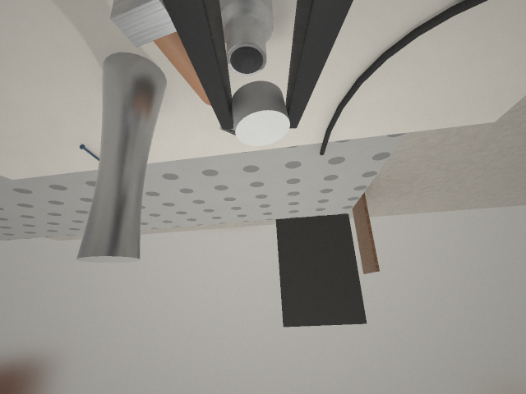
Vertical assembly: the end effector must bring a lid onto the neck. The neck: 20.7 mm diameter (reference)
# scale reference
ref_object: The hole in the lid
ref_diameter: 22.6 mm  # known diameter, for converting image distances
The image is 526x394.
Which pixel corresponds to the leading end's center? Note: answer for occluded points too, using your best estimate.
(257, 101)
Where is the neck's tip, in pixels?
(246, 60)
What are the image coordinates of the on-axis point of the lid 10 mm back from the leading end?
(260, 117)
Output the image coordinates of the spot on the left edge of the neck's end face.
(227, 61)
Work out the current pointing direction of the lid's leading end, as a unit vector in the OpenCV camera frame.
[-0.17, -0.91, 0.39]
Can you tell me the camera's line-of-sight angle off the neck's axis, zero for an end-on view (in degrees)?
43
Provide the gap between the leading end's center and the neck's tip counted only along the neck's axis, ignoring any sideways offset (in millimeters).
21
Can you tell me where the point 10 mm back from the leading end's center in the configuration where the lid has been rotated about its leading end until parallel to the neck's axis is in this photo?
(257, 118)
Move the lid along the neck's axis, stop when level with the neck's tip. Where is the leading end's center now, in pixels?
(255, 68)
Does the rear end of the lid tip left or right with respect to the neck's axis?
Right
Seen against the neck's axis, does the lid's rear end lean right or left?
Right
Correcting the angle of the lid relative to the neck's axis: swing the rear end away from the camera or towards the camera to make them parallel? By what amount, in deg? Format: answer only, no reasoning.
4 degrees away
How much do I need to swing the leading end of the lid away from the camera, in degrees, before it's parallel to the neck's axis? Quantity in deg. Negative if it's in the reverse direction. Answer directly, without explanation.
-4
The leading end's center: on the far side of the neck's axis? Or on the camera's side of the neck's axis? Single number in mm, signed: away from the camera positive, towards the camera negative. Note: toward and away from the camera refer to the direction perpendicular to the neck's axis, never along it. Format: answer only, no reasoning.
5
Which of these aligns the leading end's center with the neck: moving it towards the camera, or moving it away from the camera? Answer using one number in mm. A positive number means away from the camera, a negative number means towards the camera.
-5
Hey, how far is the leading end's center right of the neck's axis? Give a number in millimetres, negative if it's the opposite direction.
4
